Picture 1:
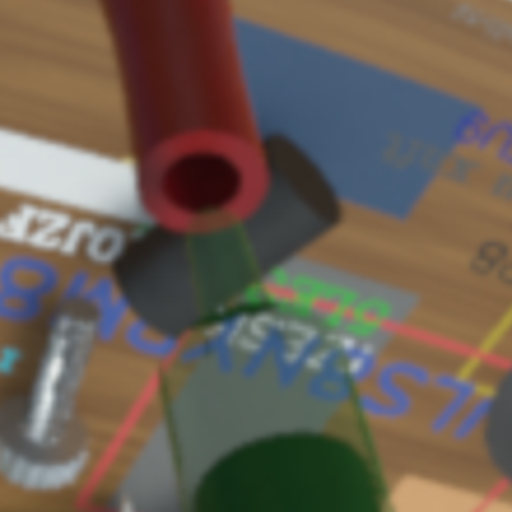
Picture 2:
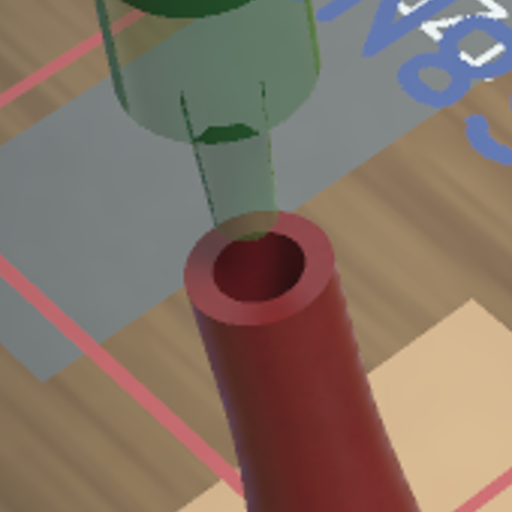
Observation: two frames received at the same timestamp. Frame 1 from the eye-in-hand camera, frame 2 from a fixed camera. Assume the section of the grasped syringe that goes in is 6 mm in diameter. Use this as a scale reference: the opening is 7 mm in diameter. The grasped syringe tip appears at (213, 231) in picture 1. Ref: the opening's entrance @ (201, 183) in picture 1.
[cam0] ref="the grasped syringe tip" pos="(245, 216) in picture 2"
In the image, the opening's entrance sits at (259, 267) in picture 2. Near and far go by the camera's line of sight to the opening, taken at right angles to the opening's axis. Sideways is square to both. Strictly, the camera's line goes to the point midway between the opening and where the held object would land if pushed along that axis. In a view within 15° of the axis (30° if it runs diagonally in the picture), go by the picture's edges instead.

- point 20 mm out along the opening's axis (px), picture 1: (230, 346)
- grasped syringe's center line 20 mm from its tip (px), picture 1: (260, 402)
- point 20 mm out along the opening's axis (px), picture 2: (208, 93)
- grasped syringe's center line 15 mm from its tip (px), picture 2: (220, 84)
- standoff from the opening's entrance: 0.006 m
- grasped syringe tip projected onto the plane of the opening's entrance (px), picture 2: (261, 269)
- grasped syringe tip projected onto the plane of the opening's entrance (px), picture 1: (204, 183)
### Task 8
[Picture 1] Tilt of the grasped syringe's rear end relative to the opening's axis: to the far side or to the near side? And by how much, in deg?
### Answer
1 degree to the near side
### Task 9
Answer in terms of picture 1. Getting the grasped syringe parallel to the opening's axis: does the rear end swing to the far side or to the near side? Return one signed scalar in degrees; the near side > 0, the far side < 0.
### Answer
-1
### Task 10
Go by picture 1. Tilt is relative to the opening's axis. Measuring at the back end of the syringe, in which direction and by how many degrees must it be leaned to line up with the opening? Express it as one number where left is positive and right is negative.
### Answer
+4°
